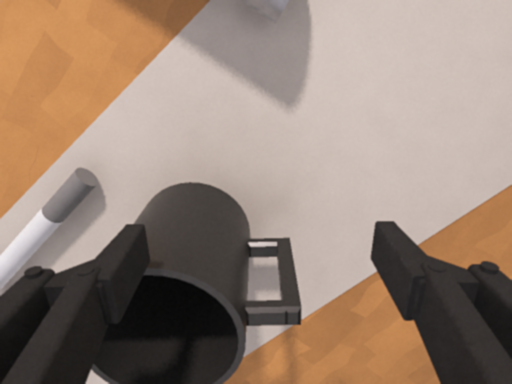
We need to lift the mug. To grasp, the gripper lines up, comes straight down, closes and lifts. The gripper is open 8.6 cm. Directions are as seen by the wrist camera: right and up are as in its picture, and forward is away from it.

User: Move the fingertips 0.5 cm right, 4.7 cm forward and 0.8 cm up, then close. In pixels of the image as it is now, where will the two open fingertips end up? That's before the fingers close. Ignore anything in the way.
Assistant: (186, 213) and (350, 211)

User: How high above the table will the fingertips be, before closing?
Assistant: 6.1 cm

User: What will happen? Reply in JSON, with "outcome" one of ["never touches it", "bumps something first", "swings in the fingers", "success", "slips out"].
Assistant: {"outcome": "bumps something first"}
